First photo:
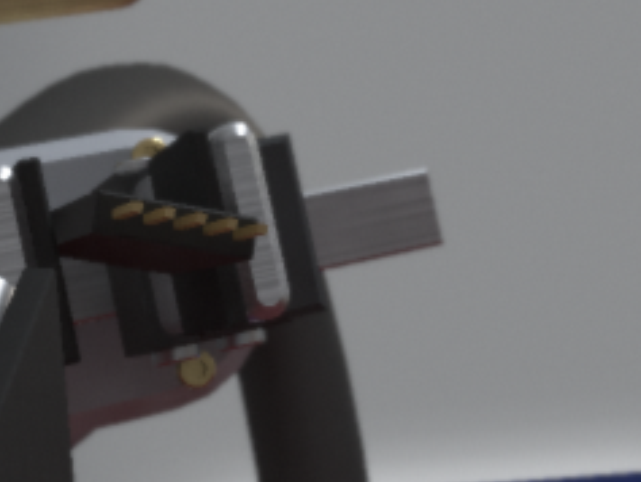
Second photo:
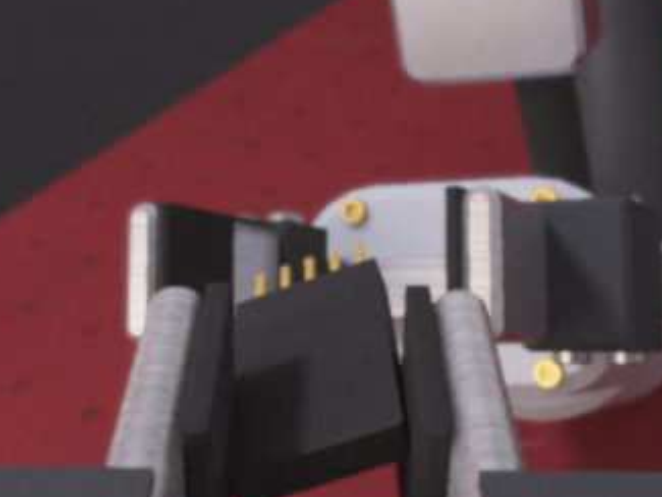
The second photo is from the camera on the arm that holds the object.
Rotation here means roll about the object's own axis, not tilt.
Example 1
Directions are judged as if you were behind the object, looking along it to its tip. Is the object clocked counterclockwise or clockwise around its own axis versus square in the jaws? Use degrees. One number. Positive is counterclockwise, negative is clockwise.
20.5

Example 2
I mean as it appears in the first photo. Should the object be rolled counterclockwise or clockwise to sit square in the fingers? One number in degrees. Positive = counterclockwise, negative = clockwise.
20.5

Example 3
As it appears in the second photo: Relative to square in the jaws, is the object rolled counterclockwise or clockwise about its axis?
Counterclockwise

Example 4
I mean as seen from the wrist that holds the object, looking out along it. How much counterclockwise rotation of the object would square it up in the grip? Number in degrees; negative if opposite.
-20.5
